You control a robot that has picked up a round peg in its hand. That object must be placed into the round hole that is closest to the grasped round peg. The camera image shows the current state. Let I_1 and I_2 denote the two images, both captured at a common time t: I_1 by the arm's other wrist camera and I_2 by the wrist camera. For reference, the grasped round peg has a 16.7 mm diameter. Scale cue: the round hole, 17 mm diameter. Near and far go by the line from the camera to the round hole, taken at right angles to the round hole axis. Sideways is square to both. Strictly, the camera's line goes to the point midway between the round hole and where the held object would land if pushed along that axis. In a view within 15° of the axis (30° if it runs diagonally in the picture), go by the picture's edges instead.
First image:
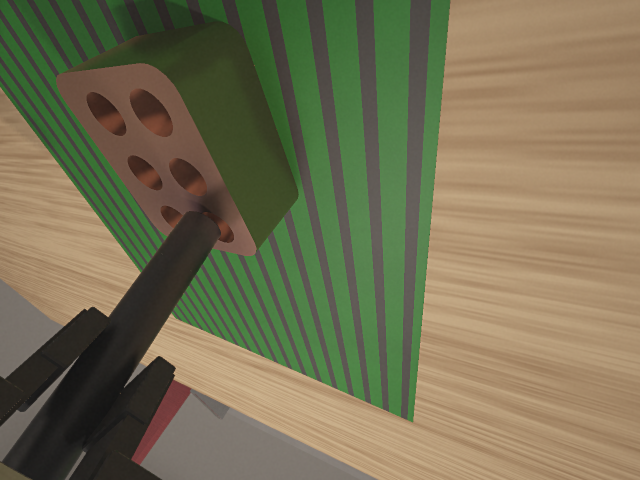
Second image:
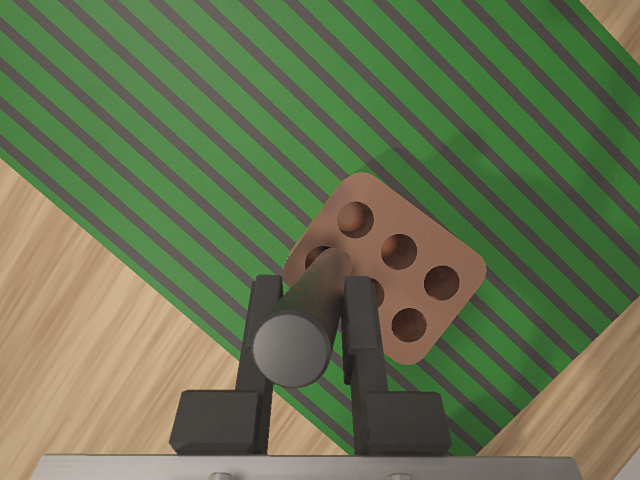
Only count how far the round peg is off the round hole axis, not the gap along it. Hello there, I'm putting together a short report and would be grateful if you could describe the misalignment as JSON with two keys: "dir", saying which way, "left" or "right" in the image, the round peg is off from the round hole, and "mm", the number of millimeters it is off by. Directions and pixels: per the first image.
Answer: {"dir": "left", "mm": 5.1}
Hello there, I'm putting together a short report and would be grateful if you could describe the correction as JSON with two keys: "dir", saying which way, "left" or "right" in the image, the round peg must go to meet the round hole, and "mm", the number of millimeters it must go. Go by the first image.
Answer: {"dir": "right", "mm": 5.1}
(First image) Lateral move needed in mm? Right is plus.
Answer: 5.1 mm
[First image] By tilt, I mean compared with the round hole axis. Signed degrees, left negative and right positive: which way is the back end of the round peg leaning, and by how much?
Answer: +8.3°
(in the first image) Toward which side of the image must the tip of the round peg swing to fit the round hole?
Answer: Right
